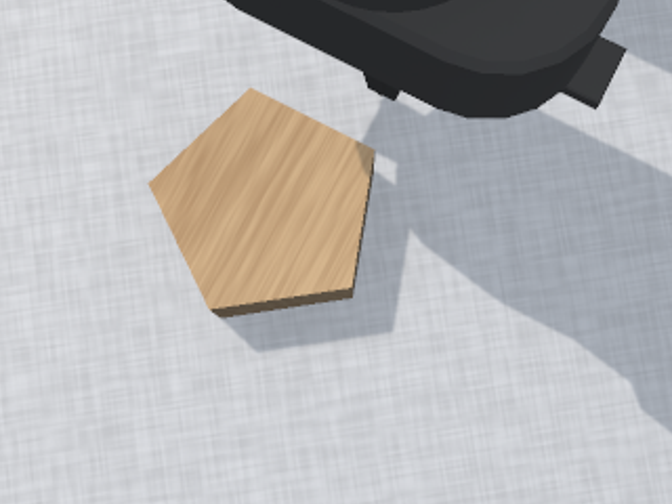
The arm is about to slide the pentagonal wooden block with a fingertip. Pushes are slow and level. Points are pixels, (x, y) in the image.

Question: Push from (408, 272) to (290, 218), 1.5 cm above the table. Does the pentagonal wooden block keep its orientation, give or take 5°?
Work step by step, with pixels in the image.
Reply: In the image, it goes mostly left.
The center of mass is at (270, 211).
The push's line passes through the center of mass.
Pushing left, through the center of mass, slides it with almost no turn.
Answer: Yes.
